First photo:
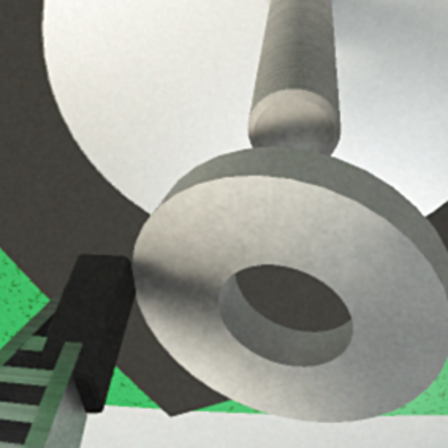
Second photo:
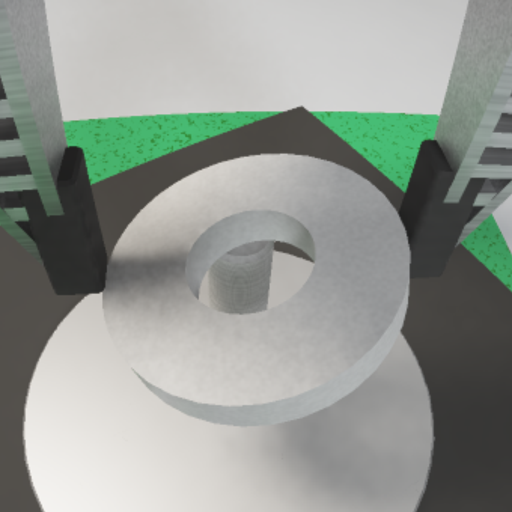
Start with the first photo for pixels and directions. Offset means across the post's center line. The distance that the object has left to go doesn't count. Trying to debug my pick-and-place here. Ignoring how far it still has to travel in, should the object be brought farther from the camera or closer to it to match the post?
Closer
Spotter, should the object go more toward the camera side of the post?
Yes
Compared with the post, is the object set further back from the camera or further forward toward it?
Further back
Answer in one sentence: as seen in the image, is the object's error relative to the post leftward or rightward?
Its error is rightward.
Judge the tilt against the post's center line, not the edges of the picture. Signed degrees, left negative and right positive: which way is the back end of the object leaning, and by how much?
-14°
